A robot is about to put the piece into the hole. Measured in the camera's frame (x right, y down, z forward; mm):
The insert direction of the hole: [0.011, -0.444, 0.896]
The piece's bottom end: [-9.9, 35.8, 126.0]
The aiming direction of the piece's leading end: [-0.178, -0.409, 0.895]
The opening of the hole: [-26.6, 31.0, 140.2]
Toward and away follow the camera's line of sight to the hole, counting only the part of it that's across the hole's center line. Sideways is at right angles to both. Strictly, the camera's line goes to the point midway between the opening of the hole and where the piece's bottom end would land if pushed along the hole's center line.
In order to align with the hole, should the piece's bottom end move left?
yes
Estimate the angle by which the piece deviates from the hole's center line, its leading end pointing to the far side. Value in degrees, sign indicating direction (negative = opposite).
4
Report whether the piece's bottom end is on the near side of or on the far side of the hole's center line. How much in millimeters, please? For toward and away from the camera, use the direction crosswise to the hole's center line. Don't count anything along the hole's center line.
5.5 mm to the near side
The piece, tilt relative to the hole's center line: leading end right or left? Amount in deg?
10° left
